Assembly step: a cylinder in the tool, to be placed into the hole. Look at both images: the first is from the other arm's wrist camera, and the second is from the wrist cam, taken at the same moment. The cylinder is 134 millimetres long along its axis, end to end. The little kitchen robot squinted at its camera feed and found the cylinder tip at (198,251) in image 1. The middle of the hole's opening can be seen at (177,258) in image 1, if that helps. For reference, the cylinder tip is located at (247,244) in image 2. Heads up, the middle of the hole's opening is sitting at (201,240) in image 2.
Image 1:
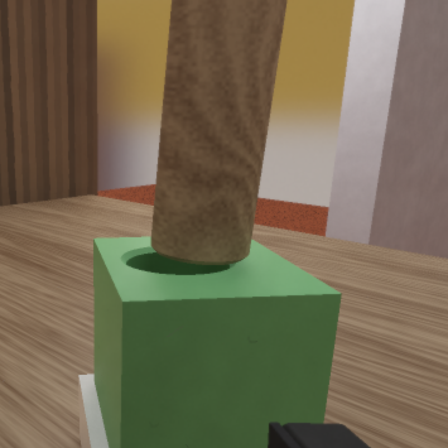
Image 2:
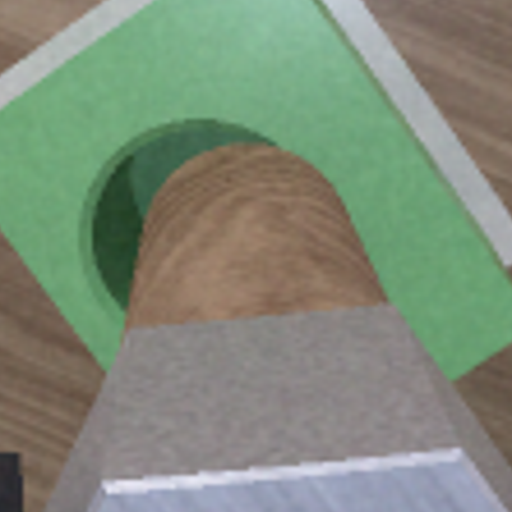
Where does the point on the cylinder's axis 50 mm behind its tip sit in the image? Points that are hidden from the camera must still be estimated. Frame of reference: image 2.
(258,341)

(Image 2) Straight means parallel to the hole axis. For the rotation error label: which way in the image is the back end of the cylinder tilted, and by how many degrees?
Right, 4°

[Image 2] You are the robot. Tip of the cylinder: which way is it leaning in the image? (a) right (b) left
b

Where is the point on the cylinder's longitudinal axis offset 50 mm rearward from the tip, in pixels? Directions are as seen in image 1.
(219,77)

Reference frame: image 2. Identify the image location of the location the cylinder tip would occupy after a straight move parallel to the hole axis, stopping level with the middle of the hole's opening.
(247,239)

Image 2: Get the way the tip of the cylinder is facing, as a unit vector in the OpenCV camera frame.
[-0.03, -0.13, 0.99]

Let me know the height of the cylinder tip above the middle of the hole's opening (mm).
3 mm

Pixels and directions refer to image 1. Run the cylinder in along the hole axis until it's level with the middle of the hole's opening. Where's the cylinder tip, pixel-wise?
(198,261)

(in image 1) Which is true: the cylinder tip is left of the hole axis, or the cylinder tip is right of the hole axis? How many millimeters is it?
right, 6 mm

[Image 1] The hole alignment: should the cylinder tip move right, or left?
left
